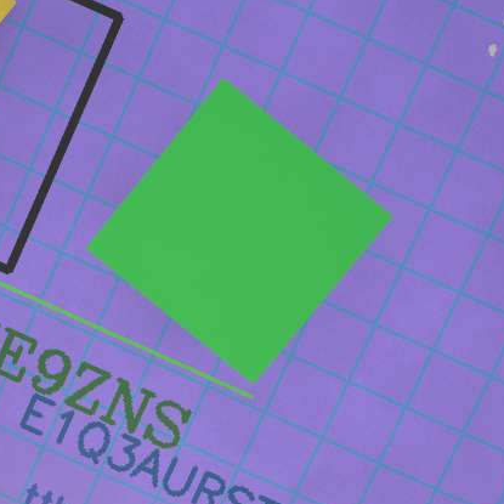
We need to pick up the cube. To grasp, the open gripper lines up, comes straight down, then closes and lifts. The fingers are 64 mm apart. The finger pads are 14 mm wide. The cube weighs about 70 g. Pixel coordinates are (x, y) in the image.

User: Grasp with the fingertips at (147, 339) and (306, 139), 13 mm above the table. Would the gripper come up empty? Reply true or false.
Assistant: false
